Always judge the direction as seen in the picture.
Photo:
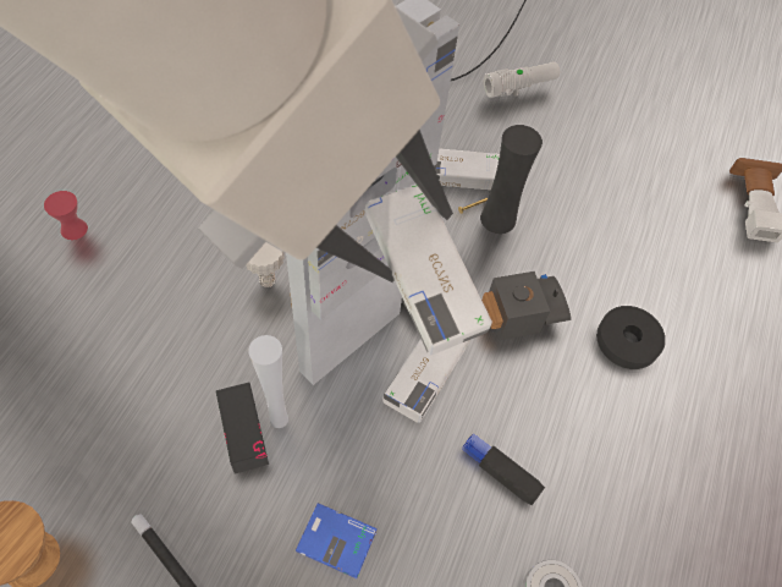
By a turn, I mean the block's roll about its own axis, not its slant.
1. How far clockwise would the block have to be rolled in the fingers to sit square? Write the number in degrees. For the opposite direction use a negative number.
-19.5

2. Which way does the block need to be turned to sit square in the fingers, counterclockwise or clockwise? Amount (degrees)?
Counterclockwise, 19.5°
